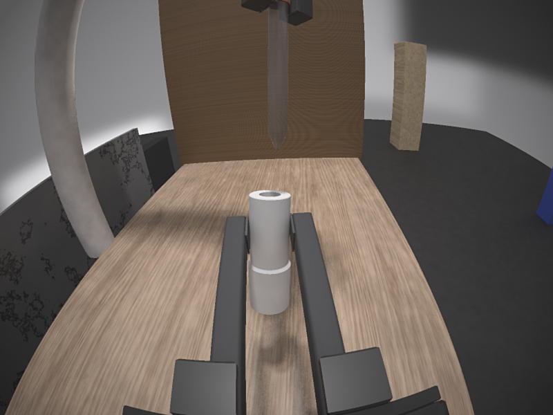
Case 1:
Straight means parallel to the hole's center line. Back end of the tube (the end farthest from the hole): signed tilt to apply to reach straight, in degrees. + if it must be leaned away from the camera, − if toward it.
3.6°

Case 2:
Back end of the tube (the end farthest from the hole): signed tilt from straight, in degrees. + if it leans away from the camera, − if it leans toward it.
-3.6°

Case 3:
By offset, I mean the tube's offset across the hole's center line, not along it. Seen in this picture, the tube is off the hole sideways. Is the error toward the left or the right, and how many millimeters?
Toward the right, 3.8 mm

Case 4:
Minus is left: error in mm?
3.8 mm
